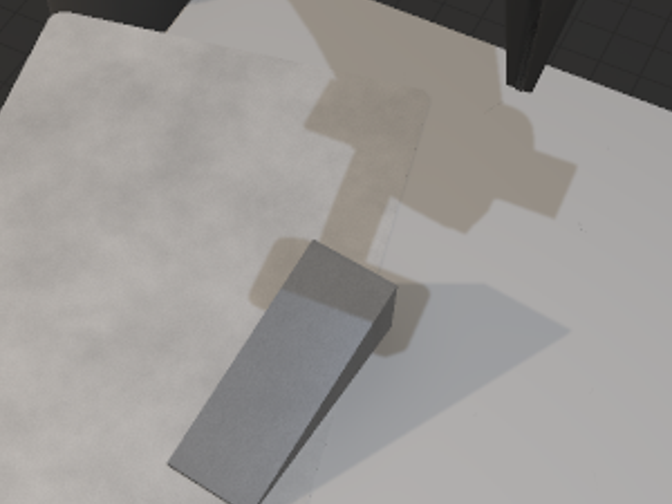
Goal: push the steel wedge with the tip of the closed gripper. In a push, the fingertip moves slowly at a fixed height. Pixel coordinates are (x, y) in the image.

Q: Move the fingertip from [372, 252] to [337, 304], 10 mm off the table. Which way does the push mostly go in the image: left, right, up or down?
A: down

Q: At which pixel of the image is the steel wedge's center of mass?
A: [303, 355]

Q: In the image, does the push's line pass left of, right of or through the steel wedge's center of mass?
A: Through it

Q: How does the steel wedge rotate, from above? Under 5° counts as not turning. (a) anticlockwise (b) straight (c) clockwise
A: b
